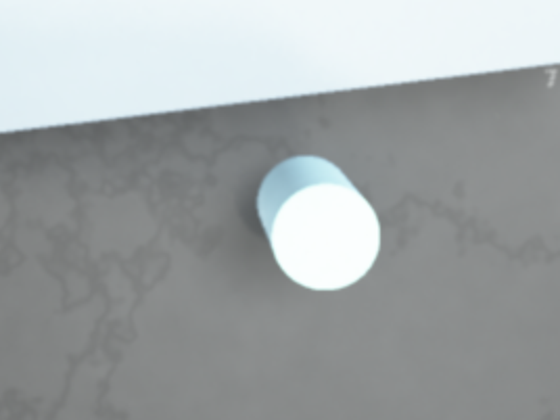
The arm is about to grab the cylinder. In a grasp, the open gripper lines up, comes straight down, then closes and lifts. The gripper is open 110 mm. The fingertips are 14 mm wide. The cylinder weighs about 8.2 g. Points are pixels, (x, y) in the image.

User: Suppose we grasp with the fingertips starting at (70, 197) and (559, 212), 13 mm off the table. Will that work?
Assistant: Yes.
